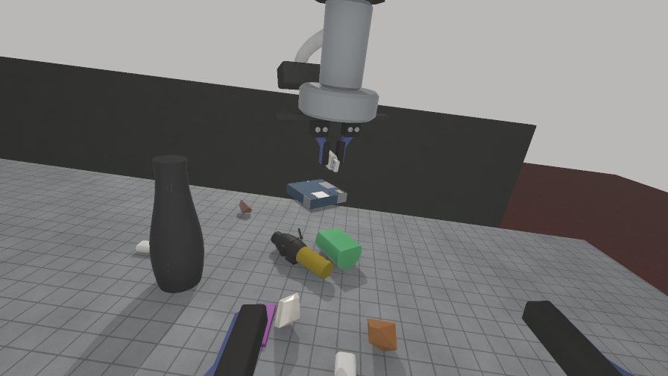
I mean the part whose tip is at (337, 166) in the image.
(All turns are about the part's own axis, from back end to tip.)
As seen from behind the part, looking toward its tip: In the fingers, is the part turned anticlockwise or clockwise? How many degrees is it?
6° anticlockwise
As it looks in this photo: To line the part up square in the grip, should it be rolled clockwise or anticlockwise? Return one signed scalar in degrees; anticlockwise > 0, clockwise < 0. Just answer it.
6
